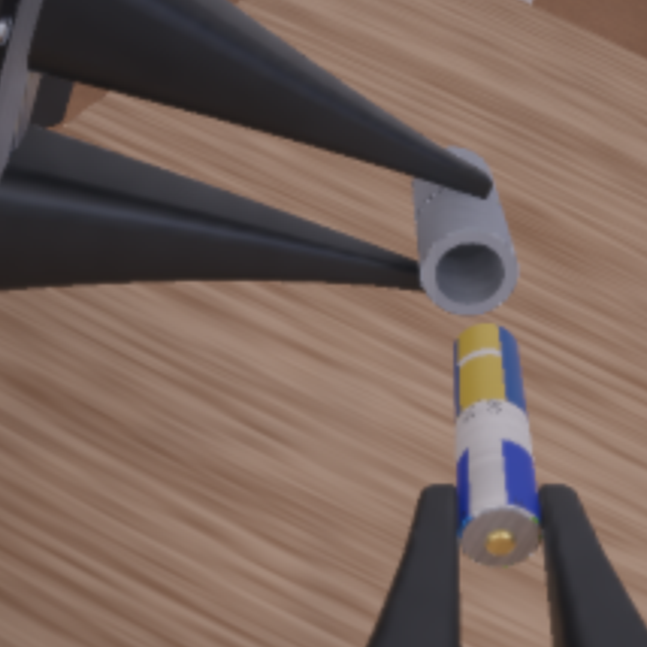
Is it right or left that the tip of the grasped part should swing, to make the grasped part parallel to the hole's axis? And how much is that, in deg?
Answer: left, 3°

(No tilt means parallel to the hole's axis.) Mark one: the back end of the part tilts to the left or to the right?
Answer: left

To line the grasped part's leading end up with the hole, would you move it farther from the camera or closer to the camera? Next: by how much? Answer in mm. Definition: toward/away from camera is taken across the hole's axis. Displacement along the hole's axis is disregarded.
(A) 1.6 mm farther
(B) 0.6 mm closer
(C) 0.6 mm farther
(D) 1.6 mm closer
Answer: A
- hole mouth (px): [469, 274]
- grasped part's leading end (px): [485, 350]
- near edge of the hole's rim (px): [463, 243]
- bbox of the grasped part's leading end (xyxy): [454, 323, 516, 377]
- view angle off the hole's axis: 28°
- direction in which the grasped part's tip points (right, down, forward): [0.02, -0.59, 0.81]
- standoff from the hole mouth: 29.8 mm
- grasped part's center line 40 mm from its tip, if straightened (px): [516, 518]
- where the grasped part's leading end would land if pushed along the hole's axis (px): [469, 266]
